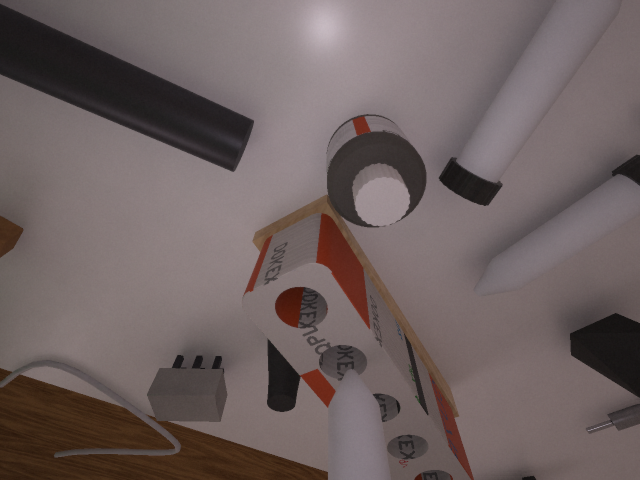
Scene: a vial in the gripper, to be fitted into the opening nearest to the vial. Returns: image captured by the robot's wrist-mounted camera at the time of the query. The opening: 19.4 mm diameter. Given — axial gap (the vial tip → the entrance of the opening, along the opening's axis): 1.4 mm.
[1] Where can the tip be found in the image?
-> (351, 373)
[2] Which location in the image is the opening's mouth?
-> (342, 362)
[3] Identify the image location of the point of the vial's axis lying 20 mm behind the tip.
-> (354, 418)
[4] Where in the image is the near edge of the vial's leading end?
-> (350, 369)
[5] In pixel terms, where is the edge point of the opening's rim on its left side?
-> (318, 362)
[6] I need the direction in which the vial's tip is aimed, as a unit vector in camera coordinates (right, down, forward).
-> [0.01, -0.39, 0.92]
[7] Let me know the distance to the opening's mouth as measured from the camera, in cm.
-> 14.7 cm
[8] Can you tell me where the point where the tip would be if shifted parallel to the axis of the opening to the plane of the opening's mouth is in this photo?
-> (350, 370)
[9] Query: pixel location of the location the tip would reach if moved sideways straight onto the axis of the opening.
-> (343, 365)
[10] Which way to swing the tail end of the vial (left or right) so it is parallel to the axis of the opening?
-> left
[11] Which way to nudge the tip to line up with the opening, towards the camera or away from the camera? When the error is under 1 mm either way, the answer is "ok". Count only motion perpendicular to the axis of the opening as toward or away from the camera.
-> towards
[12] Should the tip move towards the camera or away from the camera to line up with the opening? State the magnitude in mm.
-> 4.5 mm towards
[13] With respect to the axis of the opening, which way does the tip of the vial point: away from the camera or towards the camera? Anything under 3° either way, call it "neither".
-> away
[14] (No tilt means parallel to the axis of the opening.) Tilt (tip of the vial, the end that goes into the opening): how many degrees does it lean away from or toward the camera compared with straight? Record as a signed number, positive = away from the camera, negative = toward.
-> 4°
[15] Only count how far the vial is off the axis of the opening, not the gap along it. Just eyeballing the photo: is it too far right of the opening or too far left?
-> It's too far right.
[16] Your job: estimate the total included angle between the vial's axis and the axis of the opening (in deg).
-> 4
